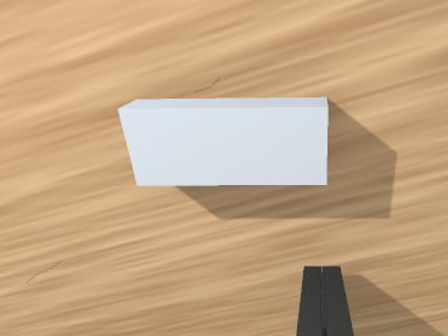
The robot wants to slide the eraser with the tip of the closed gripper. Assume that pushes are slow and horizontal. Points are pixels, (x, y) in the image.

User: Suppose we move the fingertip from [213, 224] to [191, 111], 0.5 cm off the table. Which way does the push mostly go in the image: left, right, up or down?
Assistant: up

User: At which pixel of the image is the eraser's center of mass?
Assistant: [230, 141]

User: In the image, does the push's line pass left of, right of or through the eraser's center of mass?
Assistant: Left of it

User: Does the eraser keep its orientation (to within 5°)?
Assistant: No.
